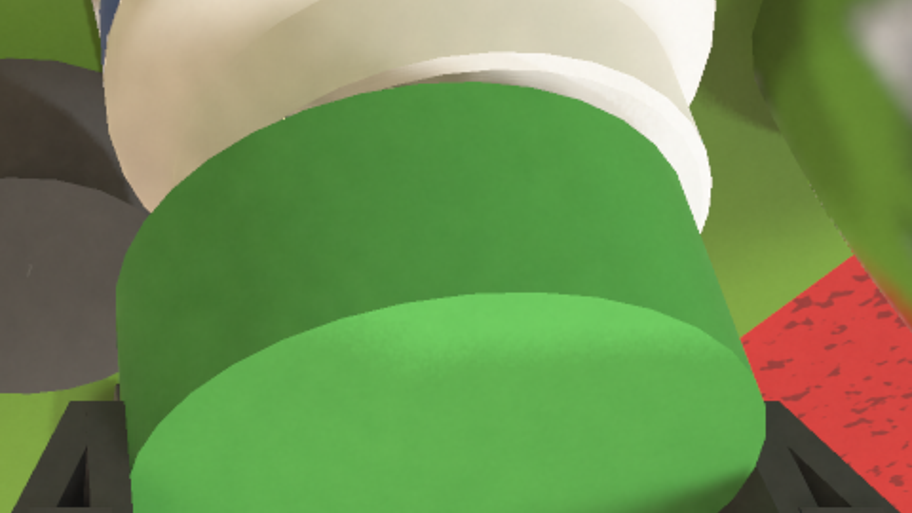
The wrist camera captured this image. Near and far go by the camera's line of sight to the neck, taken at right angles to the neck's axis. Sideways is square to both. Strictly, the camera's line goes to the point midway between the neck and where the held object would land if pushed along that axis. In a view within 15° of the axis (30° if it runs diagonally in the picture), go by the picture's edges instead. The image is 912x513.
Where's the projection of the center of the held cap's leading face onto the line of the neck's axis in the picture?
(443, 278)
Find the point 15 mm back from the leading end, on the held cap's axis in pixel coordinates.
(419, 420)
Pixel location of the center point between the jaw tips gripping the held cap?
(411, 432)
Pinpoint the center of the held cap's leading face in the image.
(392, 290)
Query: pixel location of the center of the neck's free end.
(439, 258)
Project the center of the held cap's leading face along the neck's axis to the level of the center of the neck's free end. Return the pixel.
(388, 271)
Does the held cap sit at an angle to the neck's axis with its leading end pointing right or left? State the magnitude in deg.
0 degrees
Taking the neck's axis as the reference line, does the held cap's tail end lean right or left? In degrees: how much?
0 degrees
